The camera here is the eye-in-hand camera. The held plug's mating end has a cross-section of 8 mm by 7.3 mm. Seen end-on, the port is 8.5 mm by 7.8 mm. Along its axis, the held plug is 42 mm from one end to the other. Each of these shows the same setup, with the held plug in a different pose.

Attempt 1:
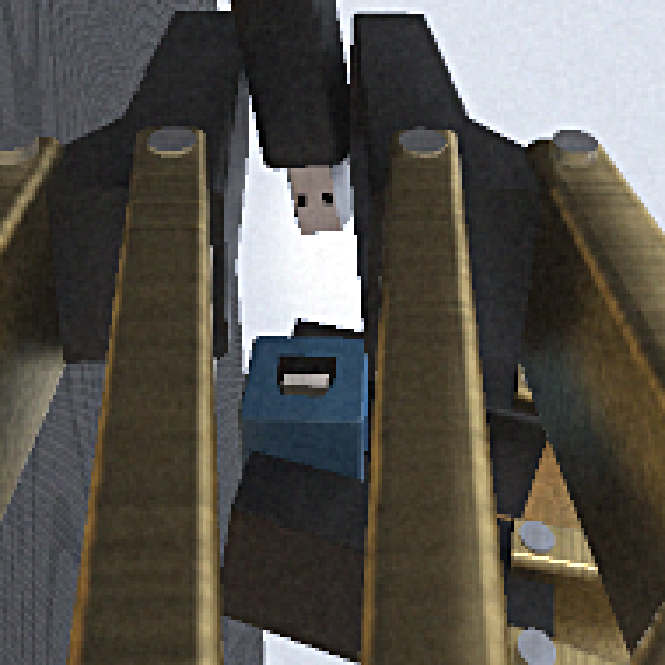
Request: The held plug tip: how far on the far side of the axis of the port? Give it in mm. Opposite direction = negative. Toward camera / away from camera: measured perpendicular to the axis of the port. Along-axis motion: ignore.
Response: 6
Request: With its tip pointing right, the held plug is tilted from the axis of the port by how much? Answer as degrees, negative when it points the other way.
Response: 8
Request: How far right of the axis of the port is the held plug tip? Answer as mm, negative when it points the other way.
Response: 3
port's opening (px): (305, 375)

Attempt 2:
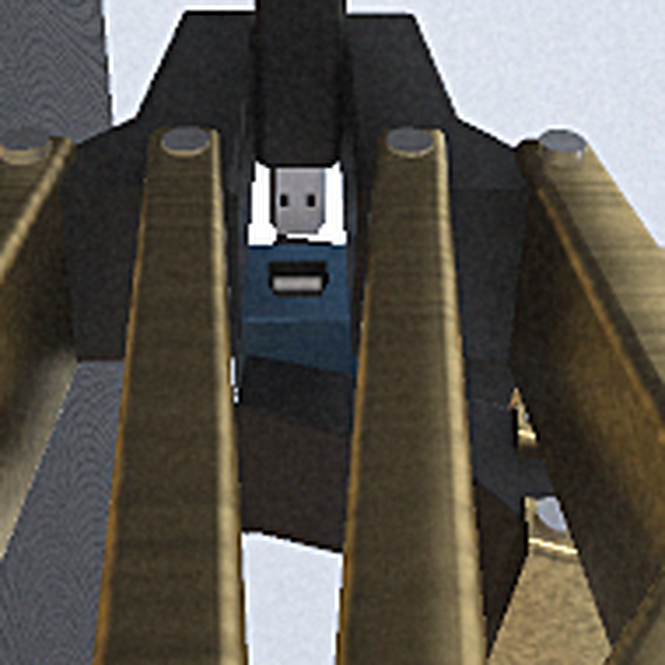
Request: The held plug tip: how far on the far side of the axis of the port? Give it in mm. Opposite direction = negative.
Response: 3
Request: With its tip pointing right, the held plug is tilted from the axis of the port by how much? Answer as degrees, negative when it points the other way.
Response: 0
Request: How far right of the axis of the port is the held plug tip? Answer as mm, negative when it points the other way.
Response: 0
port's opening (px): (298, 278)

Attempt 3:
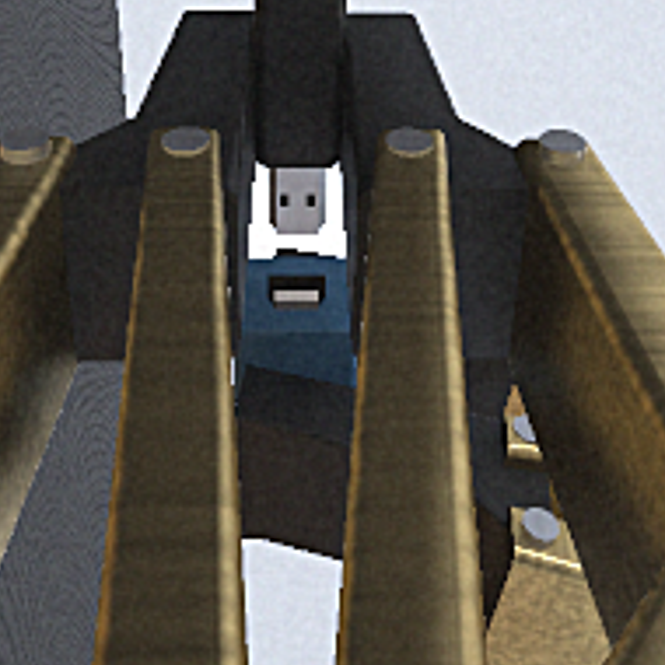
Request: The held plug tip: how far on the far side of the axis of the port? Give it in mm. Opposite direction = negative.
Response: 0
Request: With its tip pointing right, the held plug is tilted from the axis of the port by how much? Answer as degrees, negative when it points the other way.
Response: 0
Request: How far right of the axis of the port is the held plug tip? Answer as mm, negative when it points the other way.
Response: 0
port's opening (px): (296, 291)

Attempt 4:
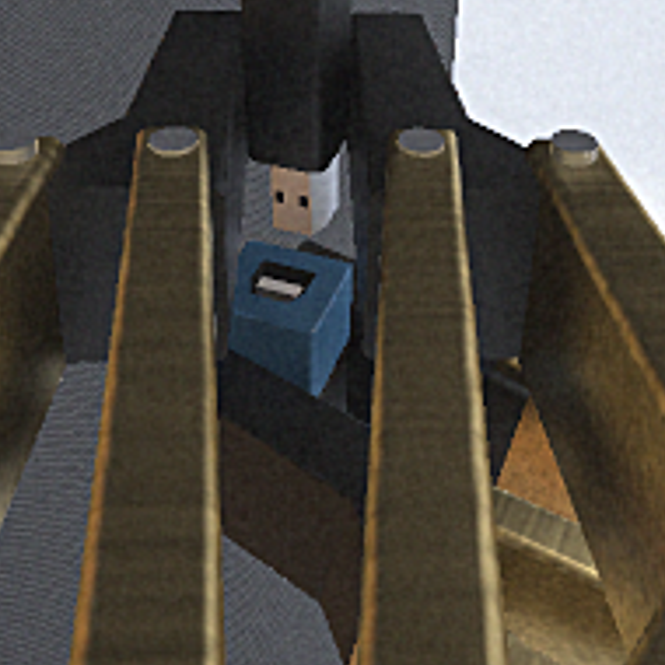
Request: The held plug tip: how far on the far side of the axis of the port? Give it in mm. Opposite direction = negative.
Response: 1
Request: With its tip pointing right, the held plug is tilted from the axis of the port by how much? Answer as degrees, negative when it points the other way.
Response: 2
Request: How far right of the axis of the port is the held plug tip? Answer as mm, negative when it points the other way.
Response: 3
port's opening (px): (279, 281)

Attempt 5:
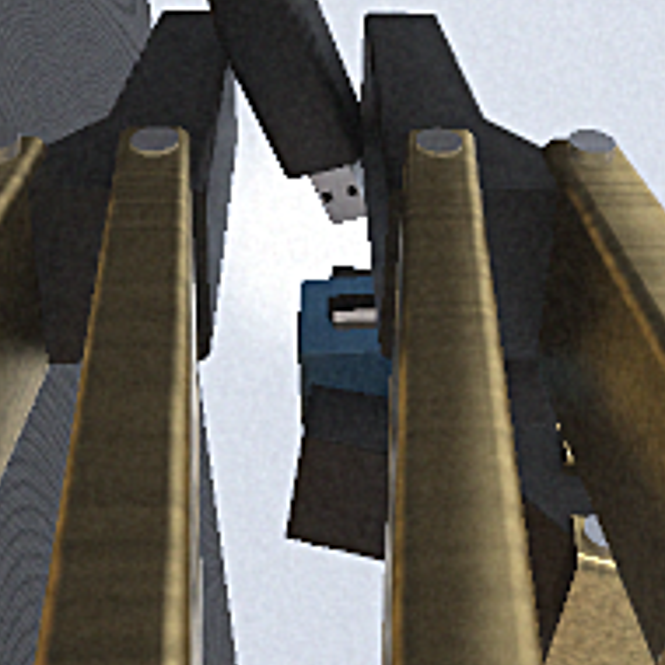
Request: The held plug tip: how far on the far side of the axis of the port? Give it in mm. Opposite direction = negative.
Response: 0
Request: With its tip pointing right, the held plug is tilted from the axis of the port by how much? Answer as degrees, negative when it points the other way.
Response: 17
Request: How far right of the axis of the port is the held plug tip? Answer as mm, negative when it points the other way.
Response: 0
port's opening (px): (355, 311)

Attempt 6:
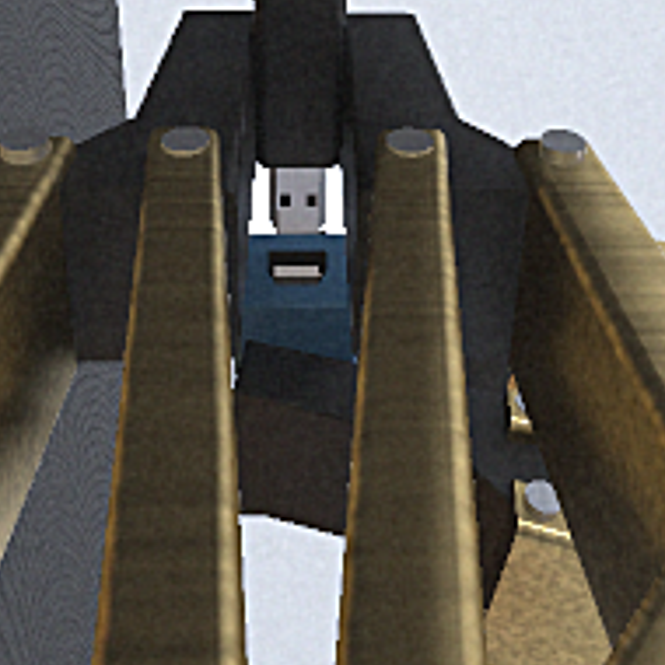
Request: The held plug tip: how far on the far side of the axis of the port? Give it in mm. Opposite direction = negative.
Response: 0
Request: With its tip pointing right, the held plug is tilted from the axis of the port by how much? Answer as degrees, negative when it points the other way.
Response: 0
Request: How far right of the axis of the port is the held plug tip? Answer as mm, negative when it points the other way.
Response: 0
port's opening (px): (297, 266)

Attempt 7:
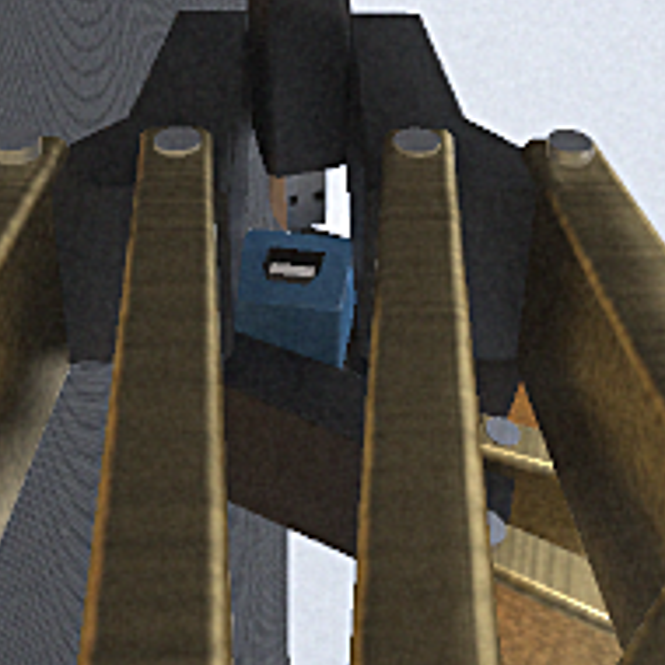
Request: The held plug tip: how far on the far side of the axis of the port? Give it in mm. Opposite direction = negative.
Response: 1
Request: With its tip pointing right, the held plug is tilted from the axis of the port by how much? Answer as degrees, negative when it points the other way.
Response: 1
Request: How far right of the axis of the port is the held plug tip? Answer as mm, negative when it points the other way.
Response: 1
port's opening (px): (292, 265)

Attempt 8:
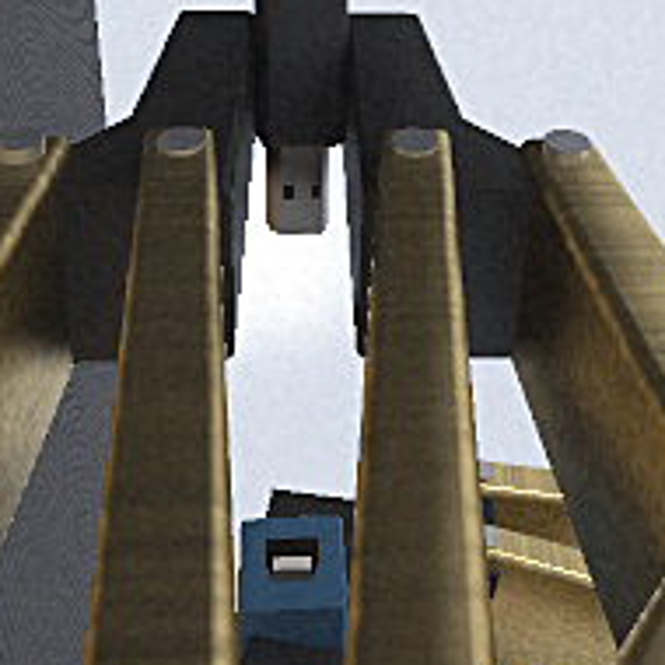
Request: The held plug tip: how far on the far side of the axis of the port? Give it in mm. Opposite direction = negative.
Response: -3
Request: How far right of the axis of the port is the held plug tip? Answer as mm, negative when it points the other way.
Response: 0
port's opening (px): (292, 559)
